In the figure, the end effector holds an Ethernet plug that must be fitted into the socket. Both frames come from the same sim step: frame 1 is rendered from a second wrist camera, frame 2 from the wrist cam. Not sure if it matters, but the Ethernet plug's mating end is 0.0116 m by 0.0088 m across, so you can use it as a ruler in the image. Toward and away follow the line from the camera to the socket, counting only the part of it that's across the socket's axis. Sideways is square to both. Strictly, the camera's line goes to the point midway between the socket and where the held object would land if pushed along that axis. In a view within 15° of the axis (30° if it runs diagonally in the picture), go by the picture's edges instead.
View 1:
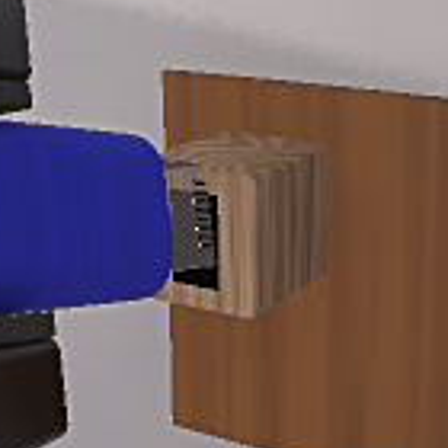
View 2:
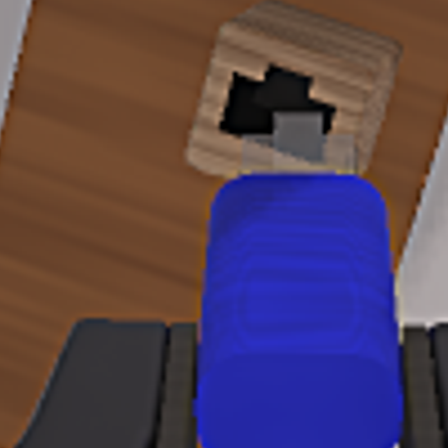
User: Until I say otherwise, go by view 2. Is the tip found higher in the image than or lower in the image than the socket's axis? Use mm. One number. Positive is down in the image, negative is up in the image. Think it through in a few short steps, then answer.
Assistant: Tip at (298, 161), socket at (276, 118)
Gap along the axis ≈ 5.2 mm
Pushed straight in, it lands at (309, 150)
Its miss has a component of 30.3 px down in the image
Scale that way ≈ 9.03 px/mm
Offset = 30.3 / 9.03 = 3.4 mm
Answer: 3.4

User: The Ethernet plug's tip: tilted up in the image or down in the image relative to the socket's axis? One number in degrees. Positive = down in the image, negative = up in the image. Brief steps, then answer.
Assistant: Tip at (298, 161)
30 mm back along its center line: (298, 299)
If it were straight, that would be at (221, 239)
The difference has a component of 59.4 px down in the image
At about 10.56 px/mm, that's 59.4 / 10.56 = 5.6 mm
Its tail end leans asin(5.6 / 30) = 11° that way, so its tip points up in the image
Answer: -11

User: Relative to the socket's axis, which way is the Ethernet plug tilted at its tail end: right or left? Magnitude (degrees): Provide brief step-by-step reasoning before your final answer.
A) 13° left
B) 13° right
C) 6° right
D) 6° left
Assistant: Tip at (298, 161)
30 mm back along its center line: (298, 299)
If it were straight, that would be at (221, 239)
The difference has a component of 73.7 px right
At about 10.73 px/mm, that's 73.7 / 10.73 = 6.9 mm
Its tail end leans asin(6.9 / 30) = 13° that way, so its tip points left
Answer: B

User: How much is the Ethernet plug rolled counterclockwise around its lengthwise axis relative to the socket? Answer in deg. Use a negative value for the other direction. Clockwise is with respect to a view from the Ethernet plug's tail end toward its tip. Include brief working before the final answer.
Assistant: Across its tip, its midline runs from (243, 161) to (353, 162)
Matched to the socket, that would run from (244, 148) to (351, 174)
So it's rolled about 14° counterclockwise
Answer: 14
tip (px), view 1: (185, 218)
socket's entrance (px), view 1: (194, 239)
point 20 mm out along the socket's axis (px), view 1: (91, 289)
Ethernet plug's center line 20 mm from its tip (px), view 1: (97, 218)
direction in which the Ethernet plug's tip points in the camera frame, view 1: [0.56, 0.00, 0.83]
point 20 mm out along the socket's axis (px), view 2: (227, 161)
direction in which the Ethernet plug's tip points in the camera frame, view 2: [0.01, -0.51, 0.86]
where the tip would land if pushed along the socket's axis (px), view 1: (209, 207)

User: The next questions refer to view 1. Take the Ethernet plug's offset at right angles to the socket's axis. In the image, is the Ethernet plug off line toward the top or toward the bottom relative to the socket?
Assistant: Toward the top

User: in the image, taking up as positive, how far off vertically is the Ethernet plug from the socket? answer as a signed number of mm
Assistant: +2.7 mm

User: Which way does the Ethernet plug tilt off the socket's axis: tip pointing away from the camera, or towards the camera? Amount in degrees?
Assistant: 14° away

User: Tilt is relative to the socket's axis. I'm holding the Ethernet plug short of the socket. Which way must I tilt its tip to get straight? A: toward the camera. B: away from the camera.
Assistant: A
